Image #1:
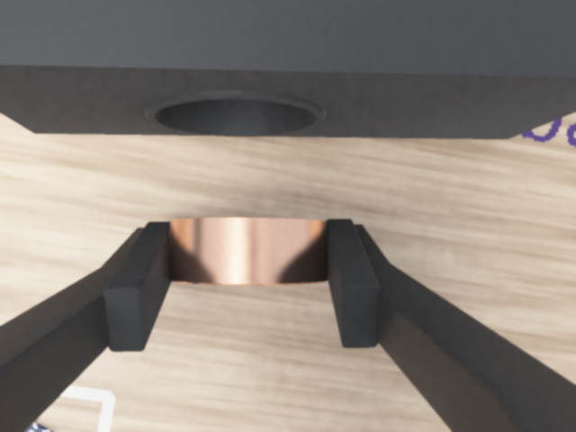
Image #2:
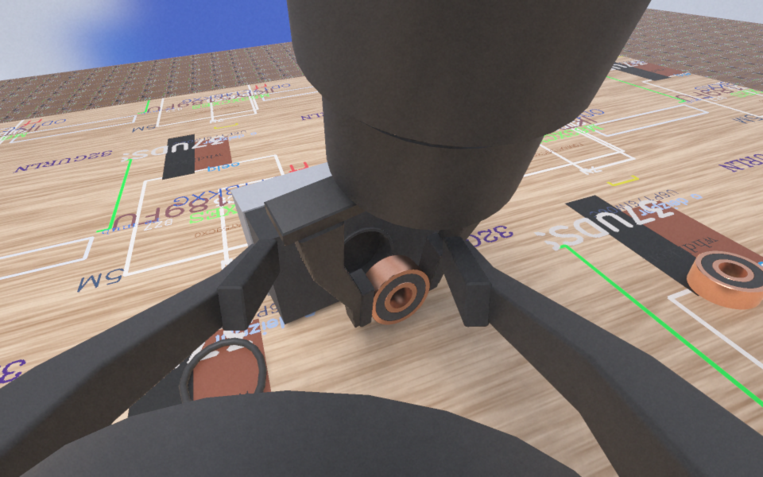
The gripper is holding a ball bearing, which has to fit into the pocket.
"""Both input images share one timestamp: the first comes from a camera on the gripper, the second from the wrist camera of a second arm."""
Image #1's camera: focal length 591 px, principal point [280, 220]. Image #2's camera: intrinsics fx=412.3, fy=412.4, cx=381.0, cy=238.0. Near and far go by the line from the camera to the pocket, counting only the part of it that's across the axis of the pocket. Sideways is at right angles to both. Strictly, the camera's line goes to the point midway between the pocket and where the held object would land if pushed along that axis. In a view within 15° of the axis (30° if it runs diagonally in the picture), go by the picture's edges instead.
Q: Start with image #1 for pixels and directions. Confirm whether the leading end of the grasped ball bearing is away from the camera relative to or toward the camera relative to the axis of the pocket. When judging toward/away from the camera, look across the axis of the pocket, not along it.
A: Away

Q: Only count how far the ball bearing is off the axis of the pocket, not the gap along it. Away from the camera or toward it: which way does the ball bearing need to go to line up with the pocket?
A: toward

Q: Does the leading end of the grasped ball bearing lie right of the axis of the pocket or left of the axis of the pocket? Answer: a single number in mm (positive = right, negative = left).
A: 2.9
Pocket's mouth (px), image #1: [236, 120]
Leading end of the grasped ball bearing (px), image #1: [249, 222]
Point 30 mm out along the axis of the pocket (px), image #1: [236, 257]
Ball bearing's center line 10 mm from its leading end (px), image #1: [249, 267]
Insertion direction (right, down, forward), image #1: [0.00, -1.00, 0.05]
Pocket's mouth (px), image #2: [363, 258]
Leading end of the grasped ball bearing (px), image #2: [388, 282]
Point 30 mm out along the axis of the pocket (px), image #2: [391, 290]
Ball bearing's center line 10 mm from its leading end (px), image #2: [398, 294]
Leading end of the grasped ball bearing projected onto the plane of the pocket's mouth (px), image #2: [368, 260]
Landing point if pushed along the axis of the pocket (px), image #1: [249, 122]

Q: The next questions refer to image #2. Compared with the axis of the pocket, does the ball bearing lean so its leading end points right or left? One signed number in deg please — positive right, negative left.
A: 1

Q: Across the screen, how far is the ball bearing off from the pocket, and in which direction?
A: 1.5 mm to the right

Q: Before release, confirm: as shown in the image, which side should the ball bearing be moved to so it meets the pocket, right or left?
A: Left
